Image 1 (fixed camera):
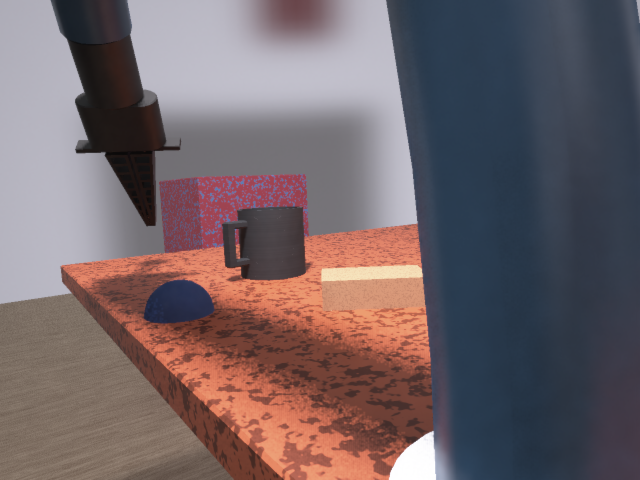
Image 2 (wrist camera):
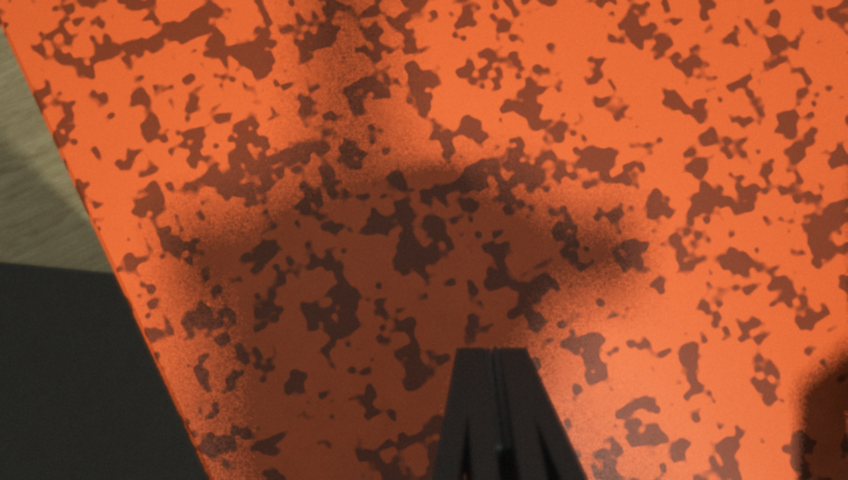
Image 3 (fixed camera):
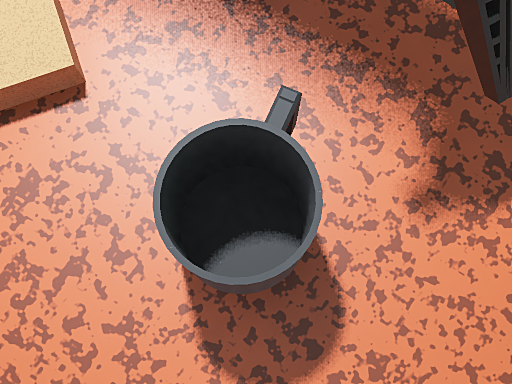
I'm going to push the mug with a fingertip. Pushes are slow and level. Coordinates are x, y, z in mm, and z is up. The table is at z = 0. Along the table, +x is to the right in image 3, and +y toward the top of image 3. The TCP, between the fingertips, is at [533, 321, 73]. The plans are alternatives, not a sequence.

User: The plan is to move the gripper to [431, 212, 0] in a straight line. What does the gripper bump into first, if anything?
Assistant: The mug

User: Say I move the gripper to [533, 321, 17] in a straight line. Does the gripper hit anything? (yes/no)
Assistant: no

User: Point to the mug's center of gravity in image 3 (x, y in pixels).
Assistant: [244, 207]
